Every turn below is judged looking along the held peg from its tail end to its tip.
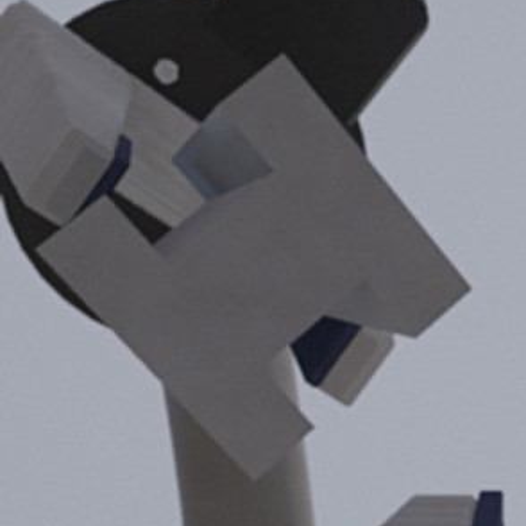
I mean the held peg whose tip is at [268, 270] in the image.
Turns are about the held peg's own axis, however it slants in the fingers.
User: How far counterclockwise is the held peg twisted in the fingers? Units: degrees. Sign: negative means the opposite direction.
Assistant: 16
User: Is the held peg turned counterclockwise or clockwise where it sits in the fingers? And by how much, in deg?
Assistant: 16° counterclockwise
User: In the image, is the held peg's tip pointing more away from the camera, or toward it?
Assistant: toward
